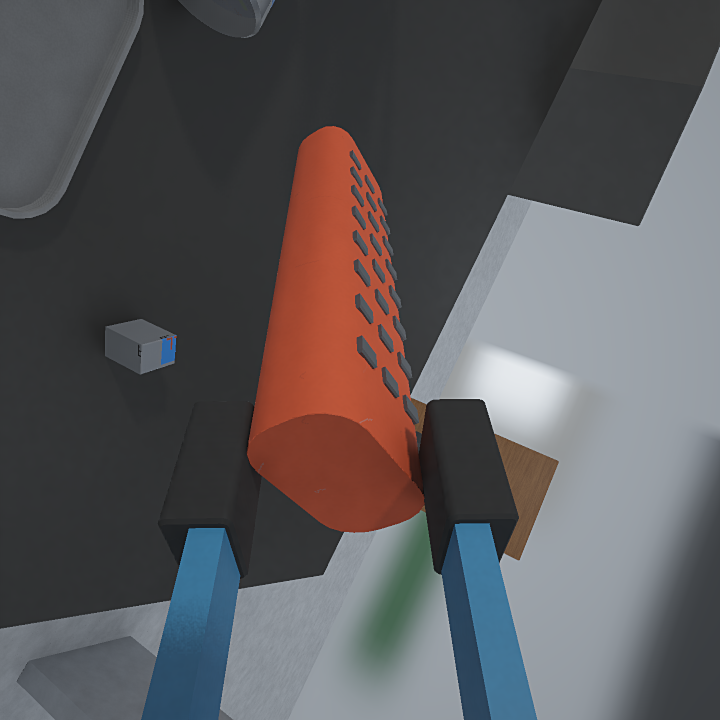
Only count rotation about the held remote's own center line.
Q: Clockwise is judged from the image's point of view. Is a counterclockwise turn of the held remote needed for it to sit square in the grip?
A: no
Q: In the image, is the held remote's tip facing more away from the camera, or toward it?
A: away
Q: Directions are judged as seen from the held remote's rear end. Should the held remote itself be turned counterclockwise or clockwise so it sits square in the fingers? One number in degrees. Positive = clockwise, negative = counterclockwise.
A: +30
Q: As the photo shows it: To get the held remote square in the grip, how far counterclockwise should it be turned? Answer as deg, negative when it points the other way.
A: -30
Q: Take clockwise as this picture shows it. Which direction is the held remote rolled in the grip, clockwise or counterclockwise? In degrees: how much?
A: counterclockwise, 30°
